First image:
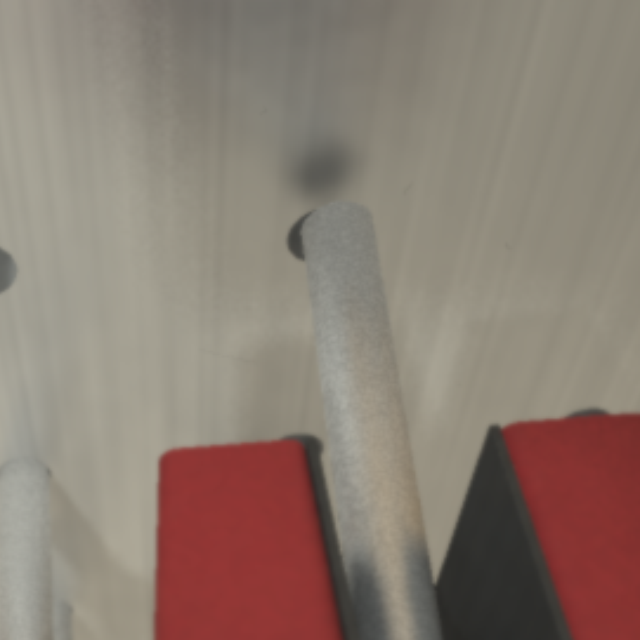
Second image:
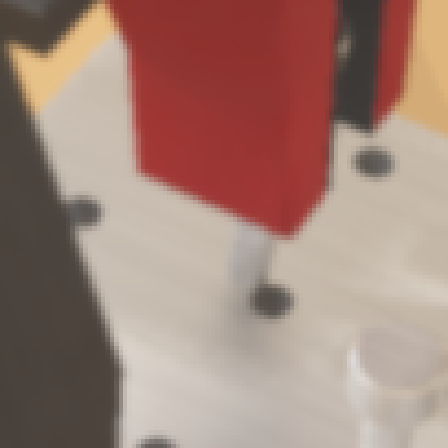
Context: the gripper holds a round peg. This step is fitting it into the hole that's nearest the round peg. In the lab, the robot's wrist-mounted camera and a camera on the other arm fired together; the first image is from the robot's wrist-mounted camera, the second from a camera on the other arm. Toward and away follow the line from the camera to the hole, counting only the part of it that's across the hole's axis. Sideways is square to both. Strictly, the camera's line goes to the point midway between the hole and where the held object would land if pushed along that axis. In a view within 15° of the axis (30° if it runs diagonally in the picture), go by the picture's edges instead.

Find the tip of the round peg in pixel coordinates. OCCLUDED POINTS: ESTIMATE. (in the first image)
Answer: (336, 221)

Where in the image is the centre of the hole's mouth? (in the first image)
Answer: (322, 235)

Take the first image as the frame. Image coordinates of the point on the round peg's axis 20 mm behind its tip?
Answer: (366, 429)

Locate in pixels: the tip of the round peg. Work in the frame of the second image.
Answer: (247, 272)

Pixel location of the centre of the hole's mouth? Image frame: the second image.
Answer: (271, 301)

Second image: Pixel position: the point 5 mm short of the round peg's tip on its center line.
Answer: (253, 249)

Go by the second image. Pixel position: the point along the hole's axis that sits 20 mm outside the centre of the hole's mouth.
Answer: (281, 195)

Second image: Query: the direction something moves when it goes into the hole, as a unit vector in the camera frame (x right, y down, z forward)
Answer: [-0.08, 0.68, 0.73]

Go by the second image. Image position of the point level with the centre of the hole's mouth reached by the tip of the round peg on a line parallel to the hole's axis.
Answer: (246, 287)

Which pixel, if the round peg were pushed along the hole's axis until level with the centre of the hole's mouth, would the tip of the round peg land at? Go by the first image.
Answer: (330, 197)

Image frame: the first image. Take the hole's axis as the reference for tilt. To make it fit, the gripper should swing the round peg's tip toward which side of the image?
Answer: Left

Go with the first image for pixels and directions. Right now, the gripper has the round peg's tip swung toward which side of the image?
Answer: Right

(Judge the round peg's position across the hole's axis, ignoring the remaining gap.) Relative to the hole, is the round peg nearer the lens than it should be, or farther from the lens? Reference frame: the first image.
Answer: Nearer

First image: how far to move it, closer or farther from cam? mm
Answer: farther, 3.7 mm

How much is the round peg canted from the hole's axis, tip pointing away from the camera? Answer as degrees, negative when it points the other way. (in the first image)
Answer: -5.8
